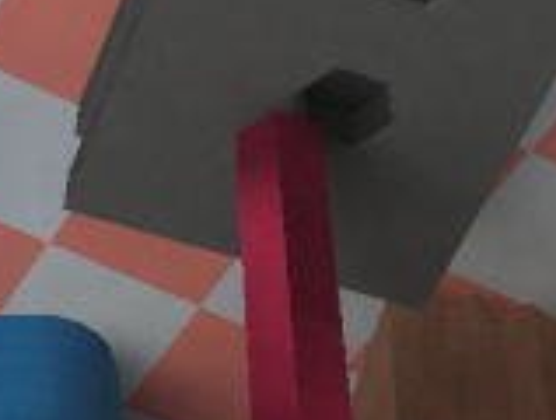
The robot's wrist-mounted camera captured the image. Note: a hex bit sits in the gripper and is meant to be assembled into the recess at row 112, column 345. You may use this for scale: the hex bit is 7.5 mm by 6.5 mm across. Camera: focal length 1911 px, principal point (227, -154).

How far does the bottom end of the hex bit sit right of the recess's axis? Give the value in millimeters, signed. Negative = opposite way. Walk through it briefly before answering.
Leading end at (279, 143), recess at (345, 112)
Gap along the axis ≈ 2.0 mm
Pushed straight in, it lands at (279, 126)
Its miss has a component of 66.0 px left
Scale that way ≈ 12.89 px/mm
Offset = 66.0 / 12.89 = 5.1 mm
Answer: -5.1

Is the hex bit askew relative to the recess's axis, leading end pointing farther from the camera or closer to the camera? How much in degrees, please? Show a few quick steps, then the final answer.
If it were straight, the hex bit would be seen about 41° from end-on
It's seen about 41° from end-on
Its tail end leans 41 - 41 = 0°
Answer: 0°

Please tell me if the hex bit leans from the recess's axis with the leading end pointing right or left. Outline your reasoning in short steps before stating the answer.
Leading end at (279, 143)
20 mm back along its center line: (296, 338)
If it were straight, that would be at (277, 337)
The difference has a component of 18.9 px right
At about 14.69 px/mm, that's 18.9 / 14.69 = 1.3 mm
Its tail end leans asin(1.3 / 20) = 4° that way, so its leading end points left
Answer: Left

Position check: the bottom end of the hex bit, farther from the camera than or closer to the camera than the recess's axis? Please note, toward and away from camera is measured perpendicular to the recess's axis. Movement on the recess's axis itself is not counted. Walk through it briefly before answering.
Leading end at (279, 143), recess at (345, 112)
Gap along the axis ≈ 2.0 mm
Pushed straight in, it lands at (279, 126)
Its miss has a component of 13.9 px farther from the camera
Scale that way ≈ 9.98 px/mm
Offset = 13.9 / 9.98 = 1.4 mm
Answer: Farther
